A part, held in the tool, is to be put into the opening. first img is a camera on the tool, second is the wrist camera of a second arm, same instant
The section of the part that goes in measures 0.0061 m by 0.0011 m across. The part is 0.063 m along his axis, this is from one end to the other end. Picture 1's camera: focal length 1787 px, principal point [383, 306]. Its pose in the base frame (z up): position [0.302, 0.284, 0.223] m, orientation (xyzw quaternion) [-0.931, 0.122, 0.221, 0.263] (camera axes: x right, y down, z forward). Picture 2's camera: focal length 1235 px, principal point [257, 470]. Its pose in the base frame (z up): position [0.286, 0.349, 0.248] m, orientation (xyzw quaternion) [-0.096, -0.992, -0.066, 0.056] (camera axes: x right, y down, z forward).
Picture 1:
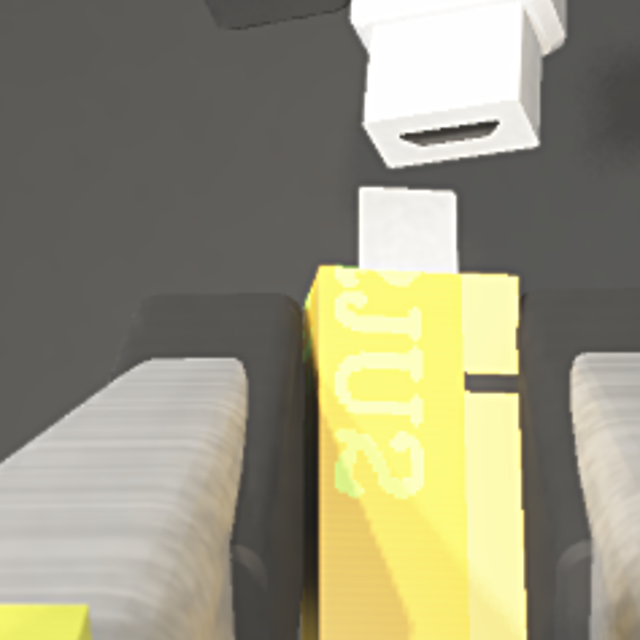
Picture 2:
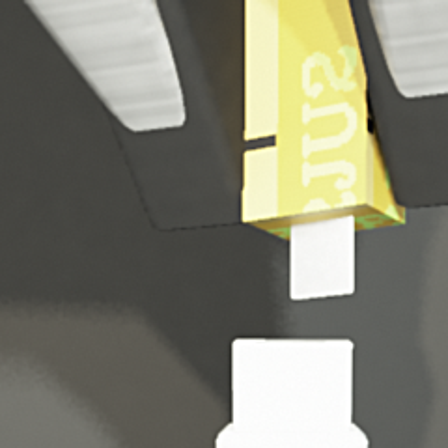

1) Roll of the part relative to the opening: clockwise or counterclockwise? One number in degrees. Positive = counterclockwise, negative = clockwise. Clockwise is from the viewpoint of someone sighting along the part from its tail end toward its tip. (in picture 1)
-30

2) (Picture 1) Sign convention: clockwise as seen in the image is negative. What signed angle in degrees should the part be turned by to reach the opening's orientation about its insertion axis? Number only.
30

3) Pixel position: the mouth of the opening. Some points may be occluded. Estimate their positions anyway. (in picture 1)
[451, 134]

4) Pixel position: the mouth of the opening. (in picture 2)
[292, 341]

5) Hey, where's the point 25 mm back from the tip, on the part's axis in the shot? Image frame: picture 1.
[411, 593]

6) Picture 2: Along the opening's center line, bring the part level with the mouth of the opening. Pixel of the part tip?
[323, 342]

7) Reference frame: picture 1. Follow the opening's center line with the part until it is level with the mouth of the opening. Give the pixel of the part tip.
[410, 140]

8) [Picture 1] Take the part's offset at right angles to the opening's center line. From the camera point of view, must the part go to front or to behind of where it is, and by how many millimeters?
To front, 1 mm

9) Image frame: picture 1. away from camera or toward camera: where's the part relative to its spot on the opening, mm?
away from camera, 1 mm

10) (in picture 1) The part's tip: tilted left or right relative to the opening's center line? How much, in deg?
left, 5°

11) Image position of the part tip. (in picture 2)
[324, 296]

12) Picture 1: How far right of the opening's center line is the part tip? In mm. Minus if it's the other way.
-3

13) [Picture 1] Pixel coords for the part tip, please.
[406, 192]

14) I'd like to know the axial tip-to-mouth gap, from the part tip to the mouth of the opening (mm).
4 mm

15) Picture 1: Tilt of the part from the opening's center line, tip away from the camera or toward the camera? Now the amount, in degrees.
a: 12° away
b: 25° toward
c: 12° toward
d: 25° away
c

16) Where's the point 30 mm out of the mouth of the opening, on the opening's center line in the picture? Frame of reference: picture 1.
[424, 581]

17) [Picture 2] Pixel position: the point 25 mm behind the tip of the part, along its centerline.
[324, 18]
